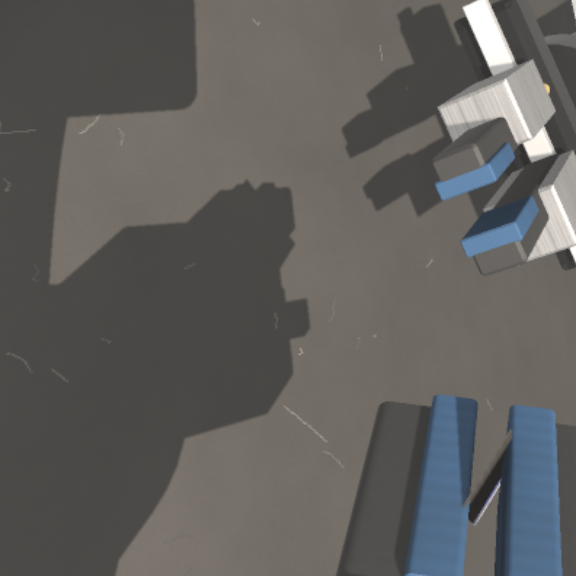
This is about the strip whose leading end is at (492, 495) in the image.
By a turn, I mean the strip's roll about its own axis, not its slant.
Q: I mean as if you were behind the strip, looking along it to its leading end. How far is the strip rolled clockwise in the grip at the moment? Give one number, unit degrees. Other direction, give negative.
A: 29
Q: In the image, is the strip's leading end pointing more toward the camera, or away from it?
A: Away
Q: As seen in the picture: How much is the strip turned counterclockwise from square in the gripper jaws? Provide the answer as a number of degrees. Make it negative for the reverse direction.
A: -29
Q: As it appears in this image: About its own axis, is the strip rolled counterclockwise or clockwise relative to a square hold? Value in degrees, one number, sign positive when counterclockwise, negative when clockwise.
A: -29
